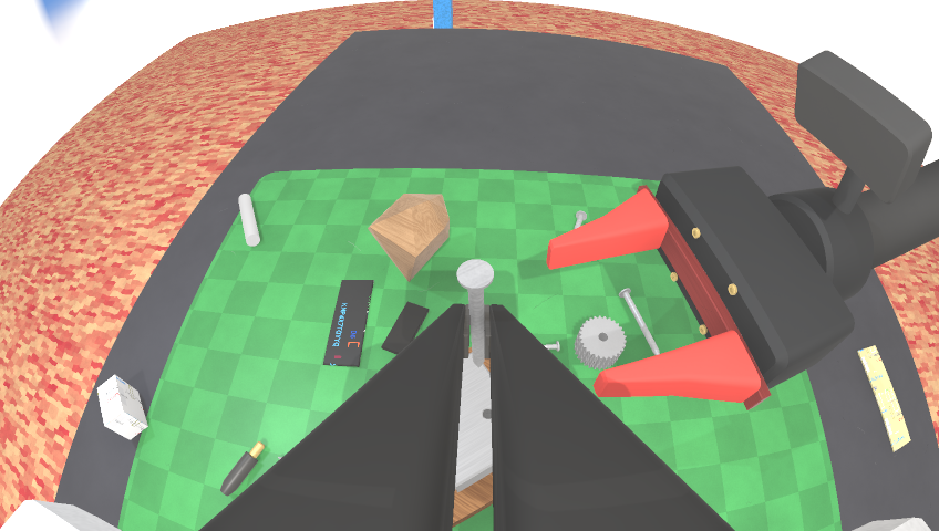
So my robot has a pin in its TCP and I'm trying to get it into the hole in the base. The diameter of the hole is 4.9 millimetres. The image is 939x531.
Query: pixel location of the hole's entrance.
(487, 413)

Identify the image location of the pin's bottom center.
(478, 367)

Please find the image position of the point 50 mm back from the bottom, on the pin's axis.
(476, 291)

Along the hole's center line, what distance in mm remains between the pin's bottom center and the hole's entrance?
38.7 mm

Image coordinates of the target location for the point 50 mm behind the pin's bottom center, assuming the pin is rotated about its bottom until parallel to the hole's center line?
(481, 291)

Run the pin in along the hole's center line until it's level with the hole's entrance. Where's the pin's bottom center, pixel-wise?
(477, 401)

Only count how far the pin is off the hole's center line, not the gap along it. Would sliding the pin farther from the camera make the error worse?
Yes

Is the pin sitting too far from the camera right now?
Yes

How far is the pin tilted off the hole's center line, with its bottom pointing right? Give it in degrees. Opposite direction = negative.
+2
